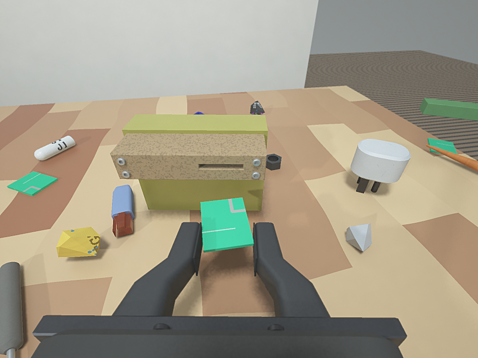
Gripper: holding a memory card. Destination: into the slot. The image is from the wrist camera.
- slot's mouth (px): x=221, y=166
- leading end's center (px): x=221, y=200
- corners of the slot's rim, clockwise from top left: x=198, y=164, x=243, y=164, x=243, y=169, x=199, y=168
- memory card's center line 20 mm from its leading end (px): x=225, y=228
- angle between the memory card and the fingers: 11°
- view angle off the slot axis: 35°
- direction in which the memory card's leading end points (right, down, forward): [-0.16, -0.63, 0.76]
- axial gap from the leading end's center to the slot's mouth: 1.06 cm
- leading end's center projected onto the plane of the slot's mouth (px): x=222, y=188
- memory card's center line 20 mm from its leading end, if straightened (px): x=218, y=227
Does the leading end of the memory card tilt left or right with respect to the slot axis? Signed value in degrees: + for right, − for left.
-10
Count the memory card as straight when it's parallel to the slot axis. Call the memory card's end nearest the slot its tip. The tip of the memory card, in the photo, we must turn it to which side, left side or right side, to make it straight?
right
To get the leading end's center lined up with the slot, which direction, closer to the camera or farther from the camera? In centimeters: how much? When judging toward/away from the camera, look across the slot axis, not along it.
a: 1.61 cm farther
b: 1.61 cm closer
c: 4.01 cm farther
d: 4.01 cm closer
b
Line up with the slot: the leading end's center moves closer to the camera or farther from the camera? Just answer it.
closer
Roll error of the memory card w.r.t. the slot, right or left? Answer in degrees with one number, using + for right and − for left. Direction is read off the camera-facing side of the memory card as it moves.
0
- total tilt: 10°
